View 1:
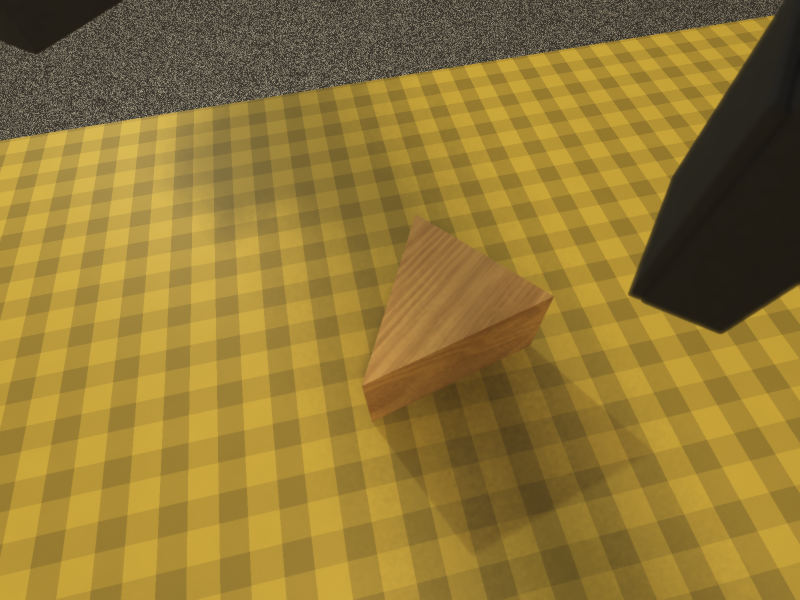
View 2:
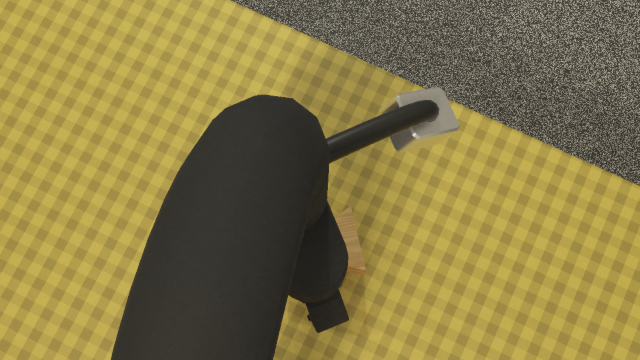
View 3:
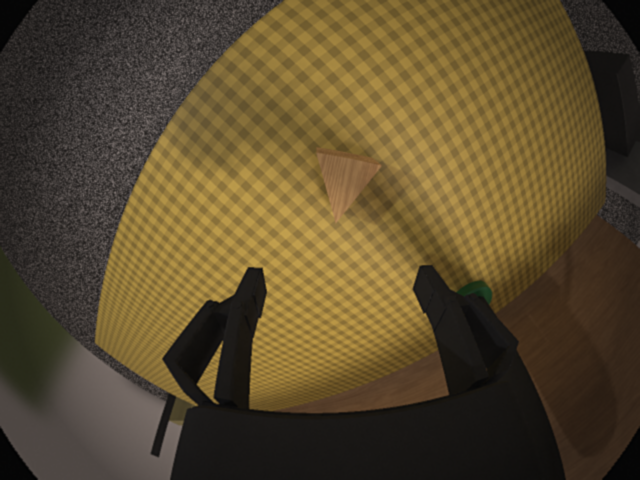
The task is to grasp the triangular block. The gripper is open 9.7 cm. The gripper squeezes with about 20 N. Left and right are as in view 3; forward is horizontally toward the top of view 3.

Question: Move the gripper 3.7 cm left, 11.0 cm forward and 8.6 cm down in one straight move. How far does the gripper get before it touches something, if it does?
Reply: All the way
